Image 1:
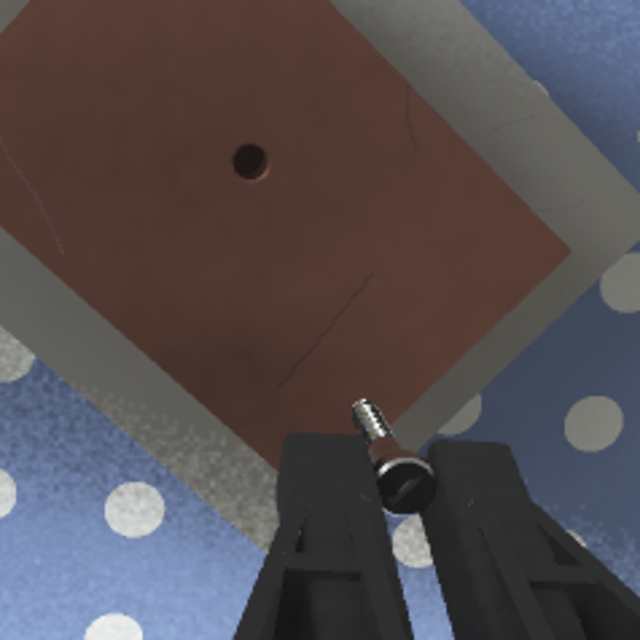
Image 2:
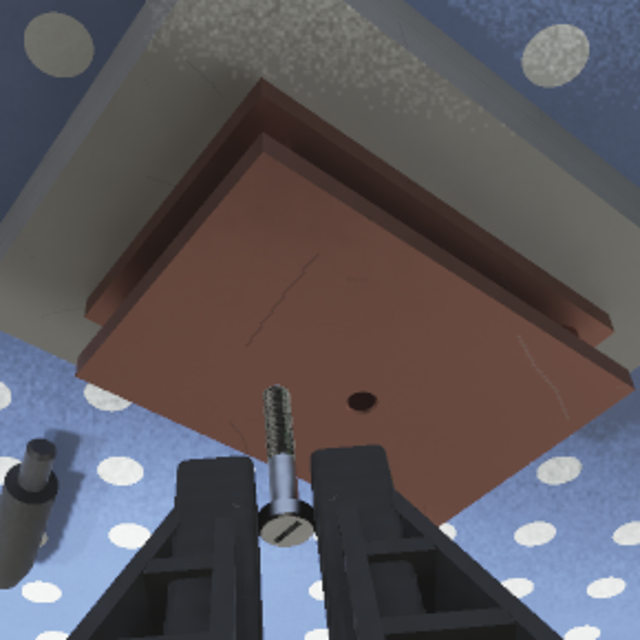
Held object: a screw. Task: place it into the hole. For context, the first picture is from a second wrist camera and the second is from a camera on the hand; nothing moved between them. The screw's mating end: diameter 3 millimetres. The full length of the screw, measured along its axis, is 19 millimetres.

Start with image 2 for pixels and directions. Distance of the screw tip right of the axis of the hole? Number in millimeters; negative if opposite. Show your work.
Tip at [276, 393], hole at [361, 403]
Gap along the axis ≈ 18.4 mm
Pushed straight in, it lands at [272, 284]
Its miss has a component of 79.6 px left
Scale that way ≈ 7.67 px/mm
Offset = 79.6 / 7.67 = 10.4 mm
Answer: -10.4
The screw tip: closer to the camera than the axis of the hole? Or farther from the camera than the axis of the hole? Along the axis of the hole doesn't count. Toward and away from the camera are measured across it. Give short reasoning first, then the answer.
Image 2: tip at [276, 393], hole at [361, 403]
Image 1: tip at [364, 412], hole at [250, 162]
Let g be the gap along the axis, d the offset away from image 2's camera, and s the offset to the right in image 2
s ≈ -10.4 mm
In image 2 it looks -2.0 mm out along the axis: 0.73 g + 0.68 d + 0.03 s = -2.0
In image 1 it looks 26.9 mm out along the axis: 0.21 g - 0.71 d - 0.67 s = 26.9
Solving: g = 18.7 mm, d = -22.5 mm
Answer: Closer
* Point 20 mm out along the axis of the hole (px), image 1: [279, 196]
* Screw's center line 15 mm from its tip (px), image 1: [396, 471]
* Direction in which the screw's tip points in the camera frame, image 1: [-0.03, -0.27, 0.96]
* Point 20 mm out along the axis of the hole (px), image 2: [374, 519]
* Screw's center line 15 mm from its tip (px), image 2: [284, 502]
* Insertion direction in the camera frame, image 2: [-0.04, -0.76, 0.65]
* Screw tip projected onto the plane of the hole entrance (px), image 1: [328, 355]
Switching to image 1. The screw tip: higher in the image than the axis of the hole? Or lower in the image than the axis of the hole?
Lower
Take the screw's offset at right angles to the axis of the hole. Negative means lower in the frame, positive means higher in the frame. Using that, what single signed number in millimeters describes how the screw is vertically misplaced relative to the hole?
-22.8 mm
